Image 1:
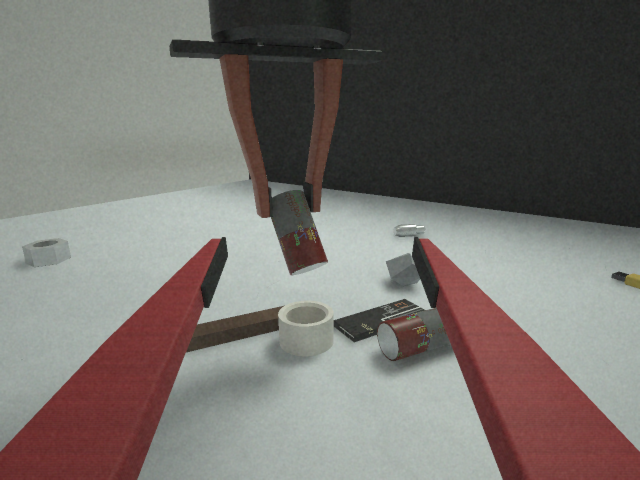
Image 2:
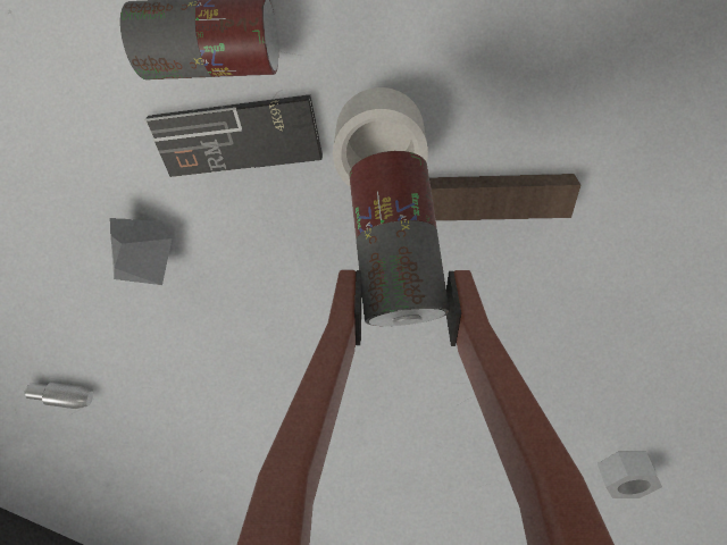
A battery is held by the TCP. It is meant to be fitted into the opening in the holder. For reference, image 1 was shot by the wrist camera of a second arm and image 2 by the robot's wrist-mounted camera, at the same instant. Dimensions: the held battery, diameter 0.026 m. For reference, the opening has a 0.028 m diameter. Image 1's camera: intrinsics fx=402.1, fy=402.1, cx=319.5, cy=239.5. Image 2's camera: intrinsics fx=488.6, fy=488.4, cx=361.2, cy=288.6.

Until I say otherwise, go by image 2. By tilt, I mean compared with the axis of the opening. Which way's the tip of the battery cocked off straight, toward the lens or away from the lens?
Toward

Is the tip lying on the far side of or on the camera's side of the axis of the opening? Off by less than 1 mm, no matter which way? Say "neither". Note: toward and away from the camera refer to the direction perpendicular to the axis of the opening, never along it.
camera's side

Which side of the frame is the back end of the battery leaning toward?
Right

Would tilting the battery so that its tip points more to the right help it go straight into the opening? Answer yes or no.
yes

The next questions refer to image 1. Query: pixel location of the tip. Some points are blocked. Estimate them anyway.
(309, 268)

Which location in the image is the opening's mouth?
(305, 312)

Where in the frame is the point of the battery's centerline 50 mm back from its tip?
(284, 198)

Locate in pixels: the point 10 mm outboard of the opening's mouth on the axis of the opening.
(305, 299)

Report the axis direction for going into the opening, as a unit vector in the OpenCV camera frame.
[0.02, 0.96, 0.29]

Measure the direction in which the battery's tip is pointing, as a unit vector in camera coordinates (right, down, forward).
[0.33, 0.93, -0.19]

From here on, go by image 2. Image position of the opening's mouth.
(380, 155)

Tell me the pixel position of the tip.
(388, 170)

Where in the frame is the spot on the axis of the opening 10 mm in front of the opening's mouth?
(380, 167)

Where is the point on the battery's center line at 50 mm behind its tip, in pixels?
(406, 318)

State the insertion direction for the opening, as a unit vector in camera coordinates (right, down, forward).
[0.02, -0.67, 0.74]

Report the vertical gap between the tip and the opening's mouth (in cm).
3.81 cm

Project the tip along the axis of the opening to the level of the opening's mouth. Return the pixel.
(386, 122)

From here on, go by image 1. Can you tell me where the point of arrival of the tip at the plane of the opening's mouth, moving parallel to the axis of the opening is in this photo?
(310, 322)

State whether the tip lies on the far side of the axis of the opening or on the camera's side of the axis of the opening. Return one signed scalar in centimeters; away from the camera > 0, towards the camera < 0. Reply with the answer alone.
-1.37

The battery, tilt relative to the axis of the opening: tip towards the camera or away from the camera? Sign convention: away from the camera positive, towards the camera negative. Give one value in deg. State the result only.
-29

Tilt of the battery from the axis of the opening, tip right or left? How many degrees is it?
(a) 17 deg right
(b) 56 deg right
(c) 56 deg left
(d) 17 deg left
a

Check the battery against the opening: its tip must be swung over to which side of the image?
Left
